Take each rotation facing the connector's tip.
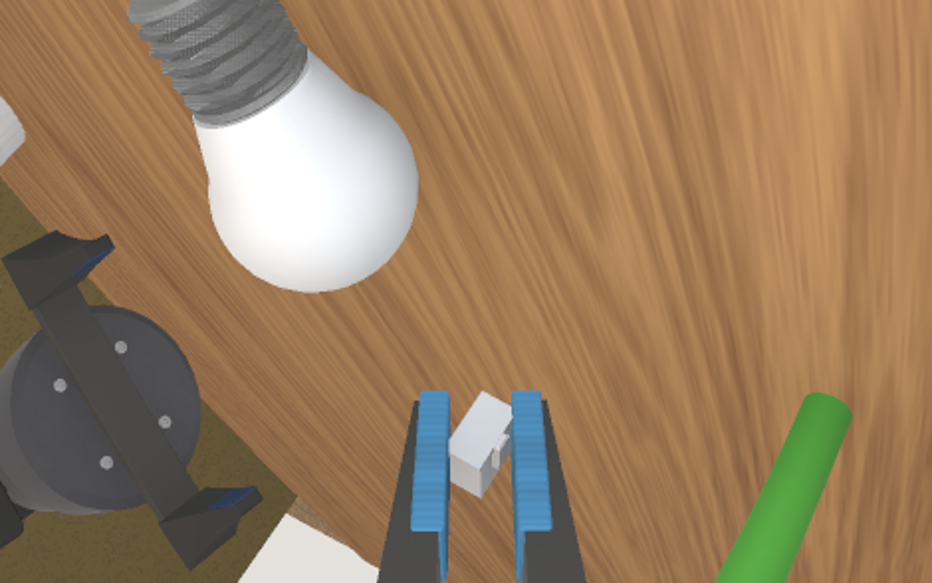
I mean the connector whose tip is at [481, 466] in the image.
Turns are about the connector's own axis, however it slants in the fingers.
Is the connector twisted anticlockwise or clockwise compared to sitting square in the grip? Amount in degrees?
31° anticlockwise
